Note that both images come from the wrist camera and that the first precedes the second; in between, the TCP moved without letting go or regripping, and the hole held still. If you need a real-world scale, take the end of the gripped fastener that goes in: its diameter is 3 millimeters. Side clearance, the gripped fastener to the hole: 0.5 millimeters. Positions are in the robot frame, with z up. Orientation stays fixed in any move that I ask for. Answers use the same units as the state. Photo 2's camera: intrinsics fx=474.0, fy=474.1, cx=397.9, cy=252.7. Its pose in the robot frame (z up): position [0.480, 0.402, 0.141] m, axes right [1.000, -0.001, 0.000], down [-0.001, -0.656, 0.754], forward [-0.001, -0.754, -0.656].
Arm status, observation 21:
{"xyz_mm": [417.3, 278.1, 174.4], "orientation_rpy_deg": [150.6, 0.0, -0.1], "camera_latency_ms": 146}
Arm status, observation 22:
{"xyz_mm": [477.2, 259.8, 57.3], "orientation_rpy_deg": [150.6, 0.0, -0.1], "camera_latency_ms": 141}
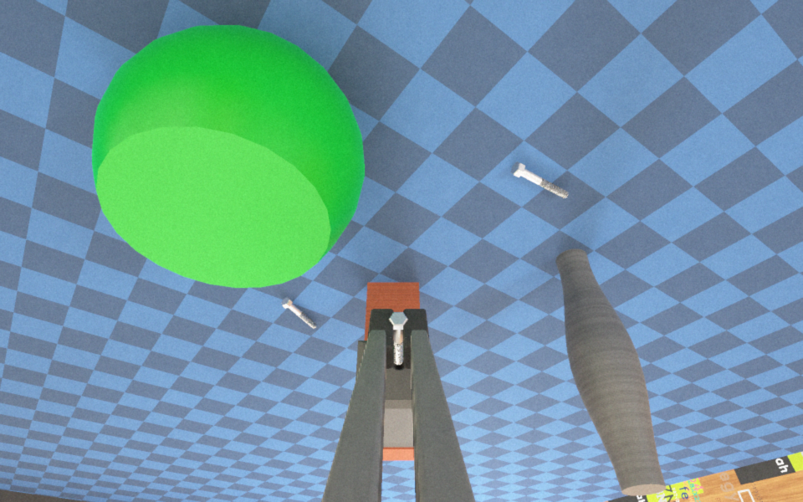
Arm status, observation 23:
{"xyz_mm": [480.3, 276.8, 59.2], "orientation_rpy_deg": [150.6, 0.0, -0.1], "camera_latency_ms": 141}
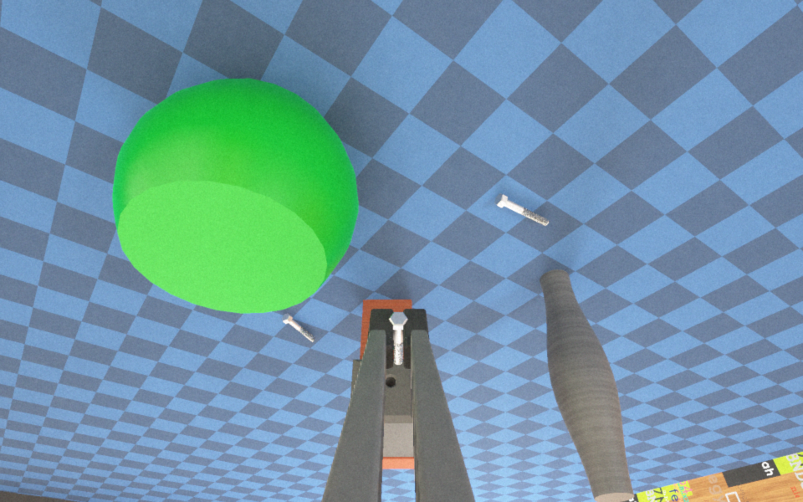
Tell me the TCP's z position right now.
59.2 mm
